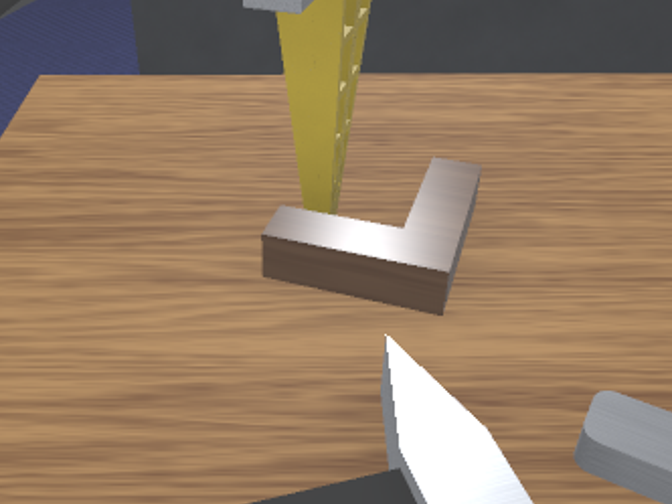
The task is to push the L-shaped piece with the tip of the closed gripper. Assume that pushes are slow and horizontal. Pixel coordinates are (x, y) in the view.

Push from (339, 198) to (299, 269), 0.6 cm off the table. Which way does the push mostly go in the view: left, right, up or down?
down

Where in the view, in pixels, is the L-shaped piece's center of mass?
(397, 238)

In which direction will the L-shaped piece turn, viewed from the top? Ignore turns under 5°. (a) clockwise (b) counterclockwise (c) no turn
b
